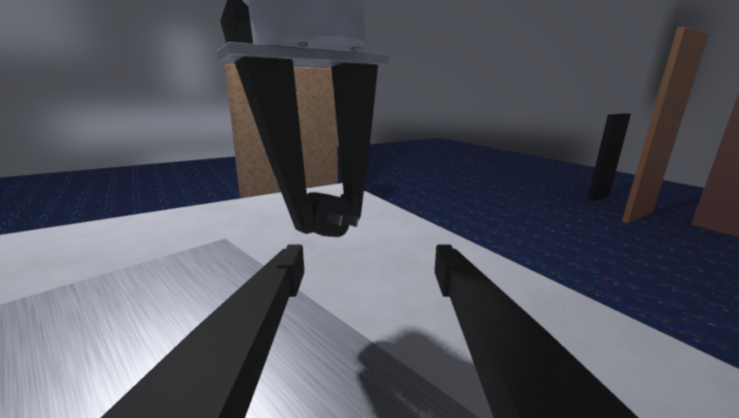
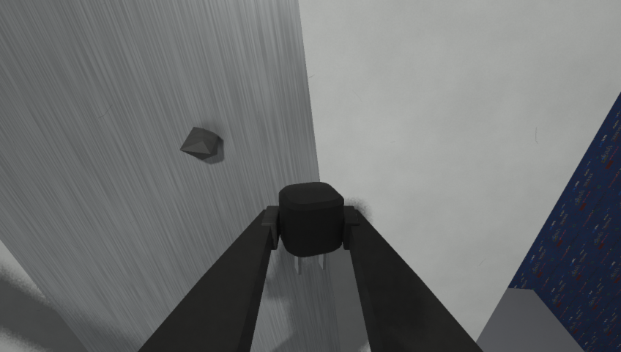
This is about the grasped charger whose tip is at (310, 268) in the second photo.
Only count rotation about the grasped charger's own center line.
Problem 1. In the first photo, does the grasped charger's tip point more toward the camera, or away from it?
toward
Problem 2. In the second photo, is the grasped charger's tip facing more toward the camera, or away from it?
away
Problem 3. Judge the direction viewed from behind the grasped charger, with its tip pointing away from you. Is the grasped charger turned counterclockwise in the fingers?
yes
